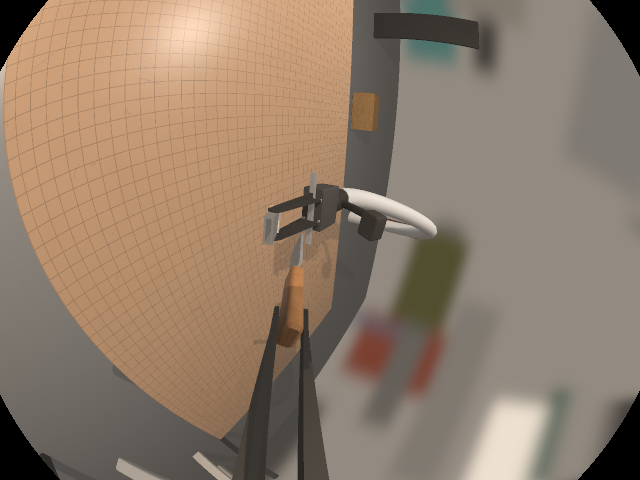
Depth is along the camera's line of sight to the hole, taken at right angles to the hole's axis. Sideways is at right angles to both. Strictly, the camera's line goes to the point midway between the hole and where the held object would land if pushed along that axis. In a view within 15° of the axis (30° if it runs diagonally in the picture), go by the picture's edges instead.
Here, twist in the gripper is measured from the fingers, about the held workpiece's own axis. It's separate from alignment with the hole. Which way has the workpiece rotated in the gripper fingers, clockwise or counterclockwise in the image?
Clockwise
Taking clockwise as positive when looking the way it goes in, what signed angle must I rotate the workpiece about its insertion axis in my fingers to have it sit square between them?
-19°
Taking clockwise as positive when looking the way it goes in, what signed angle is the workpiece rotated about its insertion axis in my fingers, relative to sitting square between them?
19°
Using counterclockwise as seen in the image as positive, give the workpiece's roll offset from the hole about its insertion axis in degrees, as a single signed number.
-19
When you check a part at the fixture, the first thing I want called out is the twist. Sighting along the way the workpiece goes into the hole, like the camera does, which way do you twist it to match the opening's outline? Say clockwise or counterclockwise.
counterclockwise
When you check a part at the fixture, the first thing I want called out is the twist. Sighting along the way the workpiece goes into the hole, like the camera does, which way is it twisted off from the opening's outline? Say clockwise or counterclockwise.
clockwise
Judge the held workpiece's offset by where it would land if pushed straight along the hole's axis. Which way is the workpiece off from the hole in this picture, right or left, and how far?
Right, 33.6 mm
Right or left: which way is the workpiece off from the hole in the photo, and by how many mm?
Right, 33.6 mm
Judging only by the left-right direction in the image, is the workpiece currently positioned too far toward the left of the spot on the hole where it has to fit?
No
